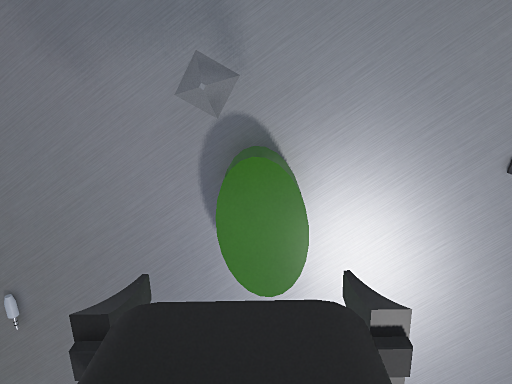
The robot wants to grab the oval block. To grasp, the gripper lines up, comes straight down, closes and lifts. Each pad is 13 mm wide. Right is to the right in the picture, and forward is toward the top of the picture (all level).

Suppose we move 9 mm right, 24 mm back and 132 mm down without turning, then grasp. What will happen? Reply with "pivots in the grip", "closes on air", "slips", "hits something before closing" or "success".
success
